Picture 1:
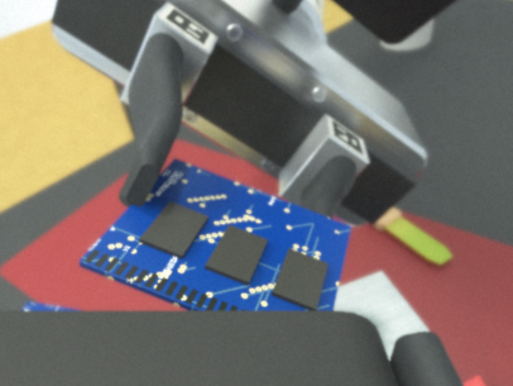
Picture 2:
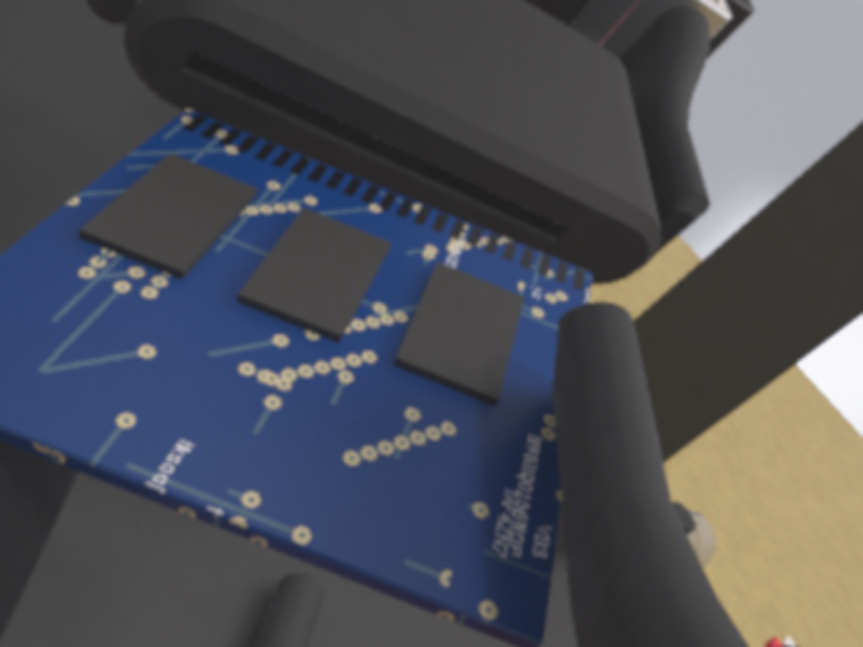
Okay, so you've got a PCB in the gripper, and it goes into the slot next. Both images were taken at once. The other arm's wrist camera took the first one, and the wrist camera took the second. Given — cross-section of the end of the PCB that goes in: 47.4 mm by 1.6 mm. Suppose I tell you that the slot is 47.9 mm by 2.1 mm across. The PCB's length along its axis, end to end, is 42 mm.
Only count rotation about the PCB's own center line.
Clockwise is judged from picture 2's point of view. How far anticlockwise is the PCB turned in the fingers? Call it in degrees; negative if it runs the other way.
-19
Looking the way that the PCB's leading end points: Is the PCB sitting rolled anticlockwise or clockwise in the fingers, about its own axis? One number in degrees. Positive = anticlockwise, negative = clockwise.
-19
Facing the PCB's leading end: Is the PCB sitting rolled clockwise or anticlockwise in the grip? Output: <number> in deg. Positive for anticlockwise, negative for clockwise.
19
